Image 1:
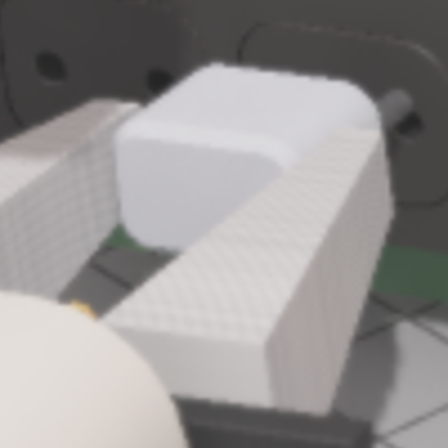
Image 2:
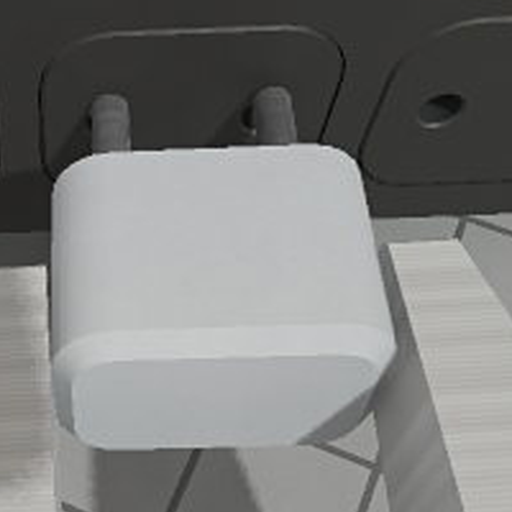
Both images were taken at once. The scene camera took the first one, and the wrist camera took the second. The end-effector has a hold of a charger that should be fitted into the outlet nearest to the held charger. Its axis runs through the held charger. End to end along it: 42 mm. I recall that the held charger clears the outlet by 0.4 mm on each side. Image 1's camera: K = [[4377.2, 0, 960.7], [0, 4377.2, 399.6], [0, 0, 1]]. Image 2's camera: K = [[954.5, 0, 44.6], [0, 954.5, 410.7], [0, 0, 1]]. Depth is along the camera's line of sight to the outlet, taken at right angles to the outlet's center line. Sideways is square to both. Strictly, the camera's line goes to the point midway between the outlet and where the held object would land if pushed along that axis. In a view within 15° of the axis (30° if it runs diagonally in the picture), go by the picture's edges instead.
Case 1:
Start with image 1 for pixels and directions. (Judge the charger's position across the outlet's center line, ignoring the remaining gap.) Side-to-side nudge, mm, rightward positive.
2.6 mm
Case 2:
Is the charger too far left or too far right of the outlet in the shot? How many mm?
Left, 2.6 mm
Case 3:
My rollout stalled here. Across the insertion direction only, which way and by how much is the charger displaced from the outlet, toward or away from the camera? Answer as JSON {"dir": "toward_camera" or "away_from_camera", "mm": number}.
{"dir": "toward_camera", "mm": 3.0}
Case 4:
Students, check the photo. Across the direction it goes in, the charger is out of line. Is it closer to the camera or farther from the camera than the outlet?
Closer
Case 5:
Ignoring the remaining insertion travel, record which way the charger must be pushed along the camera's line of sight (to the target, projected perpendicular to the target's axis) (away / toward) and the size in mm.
Away, 3.0 mm
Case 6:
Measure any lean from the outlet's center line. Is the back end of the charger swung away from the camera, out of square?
No
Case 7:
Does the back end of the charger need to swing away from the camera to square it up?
Yes
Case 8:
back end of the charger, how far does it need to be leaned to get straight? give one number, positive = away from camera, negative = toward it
+1.9°
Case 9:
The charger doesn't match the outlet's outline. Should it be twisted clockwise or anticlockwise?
clockwise
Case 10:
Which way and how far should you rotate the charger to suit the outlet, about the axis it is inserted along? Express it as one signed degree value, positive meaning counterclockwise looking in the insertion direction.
-2.8°
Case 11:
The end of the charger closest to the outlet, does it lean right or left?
It leans right.
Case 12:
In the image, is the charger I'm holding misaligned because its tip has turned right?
Yes
